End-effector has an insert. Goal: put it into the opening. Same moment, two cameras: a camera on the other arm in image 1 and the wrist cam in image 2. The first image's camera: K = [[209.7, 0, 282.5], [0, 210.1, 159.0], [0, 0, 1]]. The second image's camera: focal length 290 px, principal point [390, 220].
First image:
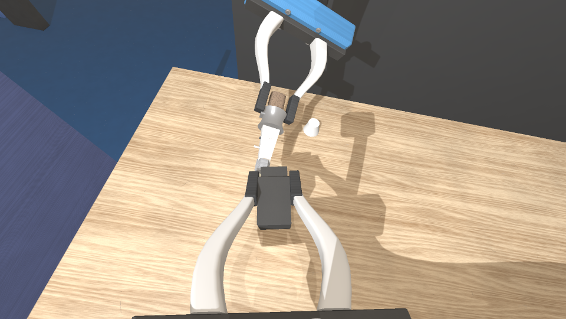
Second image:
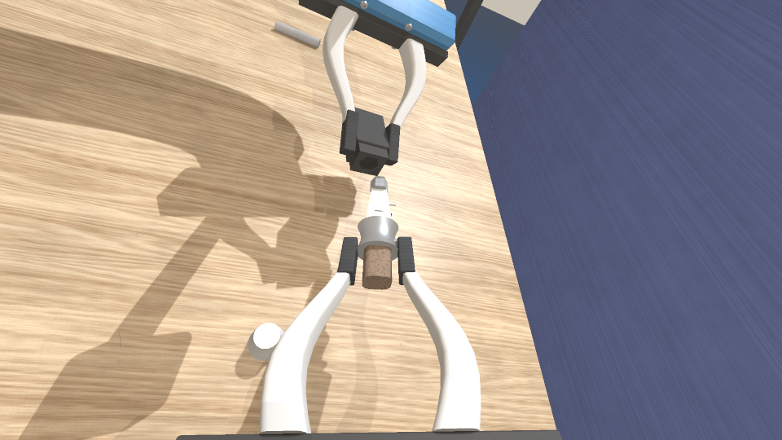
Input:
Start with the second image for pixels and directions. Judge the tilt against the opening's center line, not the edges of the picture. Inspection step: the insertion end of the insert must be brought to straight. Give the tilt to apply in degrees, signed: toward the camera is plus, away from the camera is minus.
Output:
9°
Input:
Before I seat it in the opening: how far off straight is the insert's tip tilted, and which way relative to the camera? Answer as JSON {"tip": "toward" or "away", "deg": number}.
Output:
{"tip": "away", "deg": 9}
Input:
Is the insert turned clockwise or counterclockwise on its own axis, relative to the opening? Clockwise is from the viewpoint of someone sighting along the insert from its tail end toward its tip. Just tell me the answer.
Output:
counterclockwise
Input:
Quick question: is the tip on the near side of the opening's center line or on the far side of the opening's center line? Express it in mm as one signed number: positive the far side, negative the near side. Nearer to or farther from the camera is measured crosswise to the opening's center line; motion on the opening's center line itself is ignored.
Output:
+14
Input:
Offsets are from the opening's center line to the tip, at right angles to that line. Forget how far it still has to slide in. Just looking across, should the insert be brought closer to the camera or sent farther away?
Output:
closer
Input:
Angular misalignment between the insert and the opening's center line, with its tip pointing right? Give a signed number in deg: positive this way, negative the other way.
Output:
+7
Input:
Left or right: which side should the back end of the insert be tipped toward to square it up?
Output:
Right
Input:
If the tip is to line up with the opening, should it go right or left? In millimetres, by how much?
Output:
left, 5 mm
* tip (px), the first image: [261, 172]
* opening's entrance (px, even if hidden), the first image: [274, 171]
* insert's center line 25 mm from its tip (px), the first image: [267, 145]
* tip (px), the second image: [379, 181]
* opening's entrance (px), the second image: [369, 164]
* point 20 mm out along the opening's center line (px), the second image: [372, 187]
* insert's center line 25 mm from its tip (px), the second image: [378, 207]
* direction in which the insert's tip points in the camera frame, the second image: [-0.01, -0.74, 0.67]
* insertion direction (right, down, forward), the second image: [-0.15, -0.83, 0.54]
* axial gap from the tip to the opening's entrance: 4 mm
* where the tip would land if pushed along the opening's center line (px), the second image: [378, 177]
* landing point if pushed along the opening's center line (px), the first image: [261, 176]
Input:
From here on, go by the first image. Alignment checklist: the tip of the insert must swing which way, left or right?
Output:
right
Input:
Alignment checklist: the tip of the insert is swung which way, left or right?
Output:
left
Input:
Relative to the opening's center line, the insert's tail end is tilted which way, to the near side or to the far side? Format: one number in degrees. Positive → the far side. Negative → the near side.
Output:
-5
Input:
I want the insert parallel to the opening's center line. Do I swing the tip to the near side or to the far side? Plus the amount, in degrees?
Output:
near side, 5°
